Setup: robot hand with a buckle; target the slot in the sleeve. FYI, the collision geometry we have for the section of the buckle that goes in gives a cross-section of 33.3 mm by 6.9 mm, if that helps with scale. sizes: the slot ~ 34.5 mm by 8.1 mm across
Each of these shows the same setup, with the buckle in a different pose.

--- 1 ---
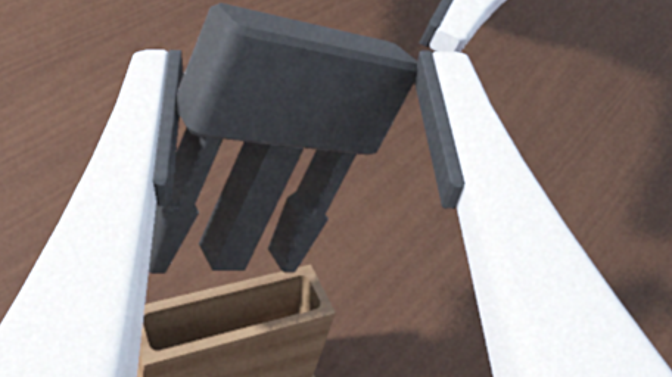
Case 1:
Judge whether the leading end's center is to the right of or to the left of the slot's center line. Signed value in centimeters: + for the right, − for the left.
-0.42
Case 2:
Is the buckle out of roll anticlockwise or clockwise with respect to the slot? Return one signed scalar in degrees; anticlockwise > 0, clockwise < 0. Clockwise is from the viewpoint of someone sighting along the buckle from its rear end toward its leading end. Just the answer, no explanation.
1
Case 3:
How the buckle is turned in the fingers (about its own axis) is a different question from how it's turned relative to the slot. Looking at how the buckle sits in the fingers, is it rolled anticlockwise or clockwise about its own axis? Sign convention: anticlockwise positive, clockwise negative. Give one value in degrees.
26
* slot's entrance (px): [233, 310]

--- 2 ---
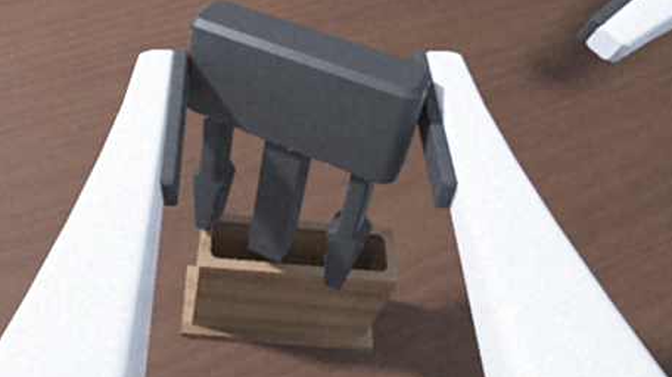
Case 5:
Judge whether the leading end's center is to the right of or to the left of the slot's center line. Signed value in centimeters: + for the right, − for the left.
-0.51
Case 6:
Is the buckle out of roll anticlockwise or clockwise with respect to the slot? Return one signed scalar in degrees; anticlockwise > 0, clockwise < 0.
-26
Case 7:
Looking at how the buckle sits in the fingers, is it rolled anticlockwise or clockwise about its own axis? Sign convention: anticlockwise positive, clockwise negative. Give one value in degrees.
-25
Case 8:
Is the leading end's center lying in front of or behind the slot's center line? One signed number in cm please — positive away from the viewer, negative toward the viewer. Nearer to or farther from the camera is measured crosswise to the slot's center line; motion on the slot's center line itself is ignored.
-0.38
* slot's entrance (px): [299, 246]
